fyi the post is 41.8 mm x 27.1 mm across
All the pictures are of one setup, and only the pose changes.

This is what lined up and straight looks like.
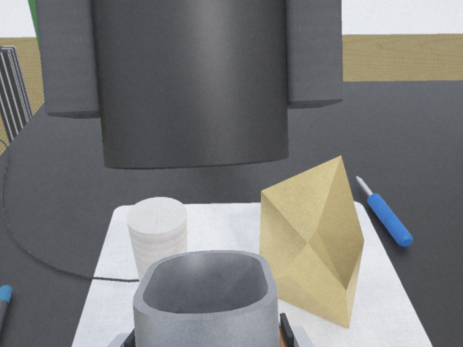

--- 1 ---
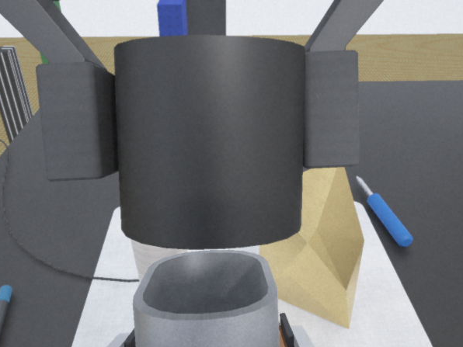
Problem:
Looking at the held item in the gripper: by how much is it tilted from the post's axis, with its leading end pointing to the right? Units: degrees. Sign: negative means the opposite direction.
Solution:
-2.4
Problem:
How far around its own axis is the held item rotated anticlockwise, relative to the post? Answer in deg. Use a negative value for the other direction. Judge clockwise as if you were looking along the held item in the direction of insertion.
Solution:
+12.7
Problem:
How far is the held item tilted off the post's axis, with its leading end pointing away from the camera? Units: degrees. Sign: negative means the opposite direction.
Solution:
+2.3
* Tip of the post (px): [207, 277]
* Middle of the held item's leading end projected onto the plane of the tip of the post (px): [207, 276]

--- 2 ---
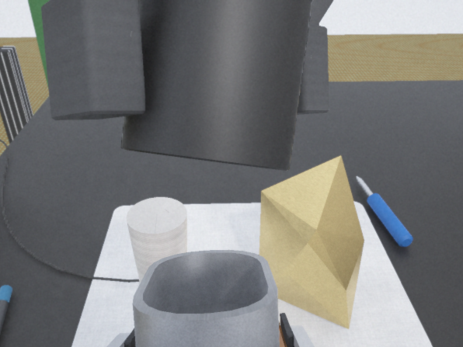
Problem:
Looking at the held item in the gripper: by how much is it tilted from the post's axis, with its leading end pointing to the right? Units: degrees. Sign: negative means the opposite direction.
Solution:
-10.4
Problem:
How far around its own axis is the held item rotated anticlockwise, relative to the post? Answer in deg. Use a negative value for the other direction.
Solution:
+13.7
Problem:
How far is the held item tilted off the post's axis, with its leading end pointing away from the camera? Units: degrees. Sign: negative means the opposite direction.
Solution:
-2.9
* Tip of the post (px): [207, 277]
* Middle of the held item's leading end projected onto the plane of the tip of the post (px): [204, 266]

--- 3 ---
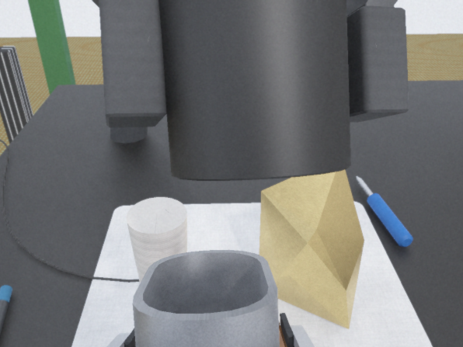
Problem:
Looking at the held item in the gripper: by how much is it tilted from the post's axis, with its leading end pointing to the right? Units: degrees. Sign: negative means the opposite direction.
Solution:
+0.8
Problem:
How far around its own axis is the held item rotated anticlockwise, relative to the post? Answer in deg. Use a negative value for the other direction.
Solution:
-5.7
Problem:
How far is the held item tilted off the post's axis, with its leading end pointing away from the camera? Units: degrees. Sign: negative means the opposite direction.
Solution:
+0.4
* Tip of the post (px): [207, 277]
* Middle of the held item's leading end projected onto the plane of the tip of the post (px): [264, 271]
